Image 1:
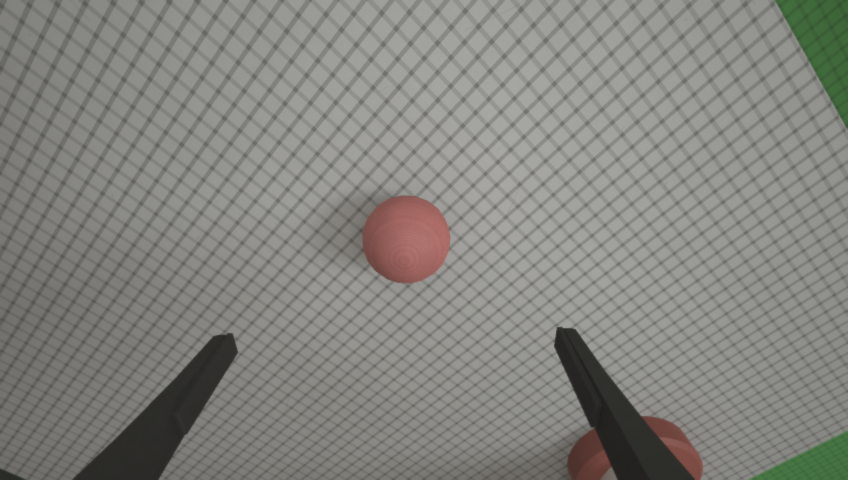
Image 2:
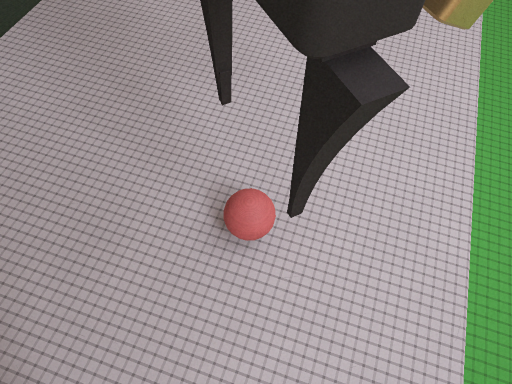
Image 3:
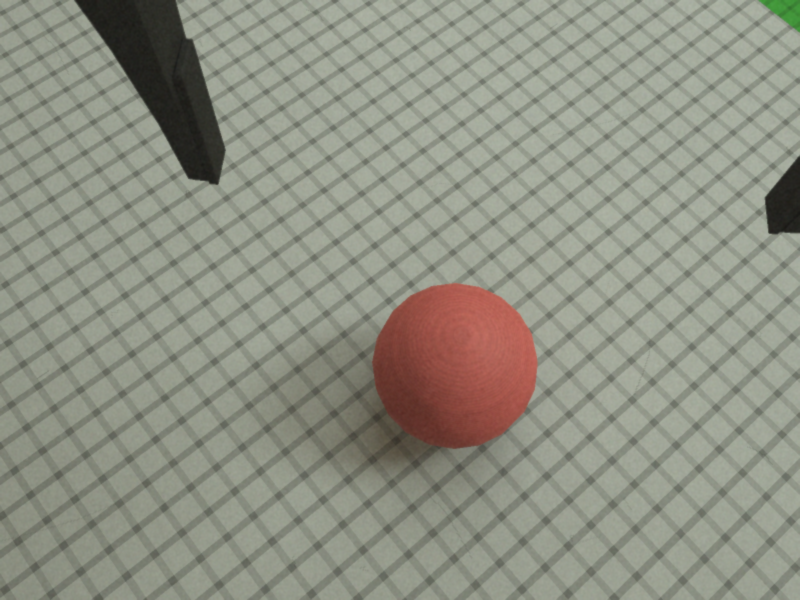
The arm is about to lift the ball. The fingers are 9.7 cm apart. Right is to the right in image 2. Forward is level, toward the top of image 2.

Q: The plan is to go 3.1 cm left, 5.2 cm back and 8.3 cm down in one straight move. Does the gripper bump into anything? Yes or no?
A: No
